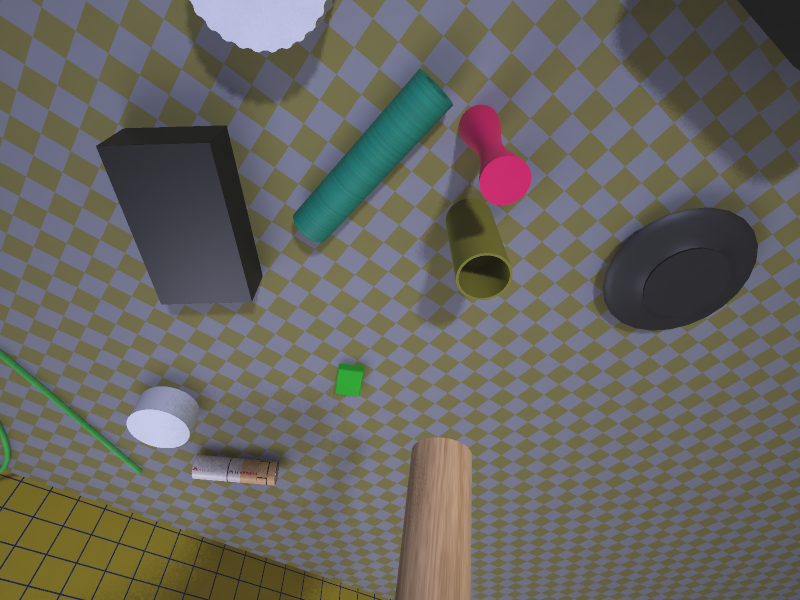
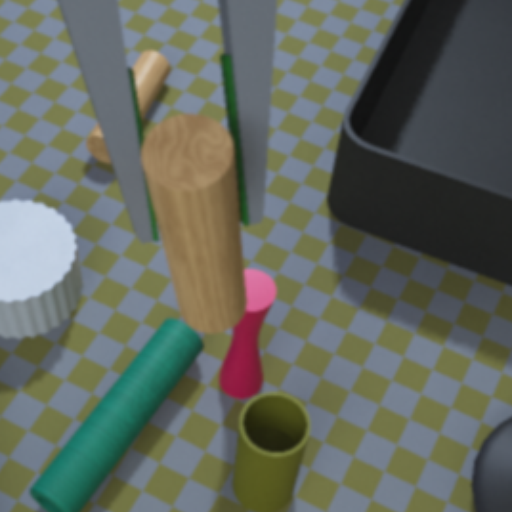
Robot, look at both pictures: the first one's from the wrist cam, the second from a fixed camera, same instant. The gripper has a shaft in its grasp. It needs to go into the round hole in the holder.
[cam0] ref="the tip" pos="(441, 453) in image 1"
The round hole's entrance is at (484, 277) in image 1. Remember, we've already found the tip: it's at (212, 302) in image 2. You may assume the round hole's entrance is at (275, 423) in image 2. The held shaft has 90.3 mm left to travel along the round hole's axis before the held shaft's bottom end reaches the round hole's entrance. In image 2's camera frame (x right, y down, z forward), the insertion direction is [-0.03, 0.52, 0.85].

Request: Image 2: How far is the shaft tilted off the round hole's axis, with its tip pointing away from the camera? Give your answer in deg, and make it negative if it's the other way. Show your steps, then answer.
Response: Tip at (212, 302)
50 mm back along its center line: (195, 199)
If it were straight, that would be at (218, 174)
The difference has a component of 25.7 px towards the camera
At about 3.52 px/mm, that's 25.7 / 3.52 = 7.3 mm
Its rear end leans asin(7.3 / 50) = 8° that way, so its tip points away from the camera
Answer: +8
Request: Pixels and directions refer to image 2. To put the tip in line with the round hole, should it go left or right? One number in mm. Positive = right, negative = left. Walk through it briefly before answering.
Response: Tip at (212, 302), round hole at (275, 423)
Gap along the axis ≈ 90.3 mm
Pushed straight in, it lands at (206, 445)
Its miss has a component of 65.8 px left
Scale that way ≈ 2.81 px/mm
Offset = 65.8 / 2.81 = 23.4 mm
Answer: +23.4
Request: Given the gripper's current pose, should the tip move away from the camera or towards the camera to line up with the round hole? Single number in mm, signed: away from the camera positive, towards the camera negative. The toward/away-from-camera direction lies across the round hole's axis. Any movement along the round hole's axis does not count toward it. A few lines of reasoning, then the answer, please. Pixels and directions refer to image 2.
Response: Image 2: tip at (212, 302), round hole at (275, 423)
Image 1: tip at (441, 453), round hole at (484, 277)
Let g be the gap along the axis, d the offset away from image 2's camera, and s the offset to the right in image 2
s ≈ -23.5 mm
In image 2 it looks 28.4 mm out along the axis: 0.45 g + 0.89 d + 0.07 s = 28.4
In image 1 it looks 48.6 mm out along the axis: 0.57 g - 0.66 d + 0.48 s = 48.6
Solving: g = 90.9 mm, d = -12.2 mm
Answer: +12.2
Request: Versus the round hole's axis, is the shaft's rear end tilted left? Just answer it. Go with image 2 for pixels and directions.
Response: yes
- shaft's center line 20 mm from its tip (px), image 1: (437, 520)
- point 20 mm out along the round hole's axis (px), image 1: (491, 303)
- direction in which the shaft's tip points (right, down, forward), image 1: [0.12, -0.68, 0.73]
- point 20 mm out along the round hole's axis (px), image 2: (280, 397)
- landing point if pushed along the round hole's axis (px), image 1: (426, 285)
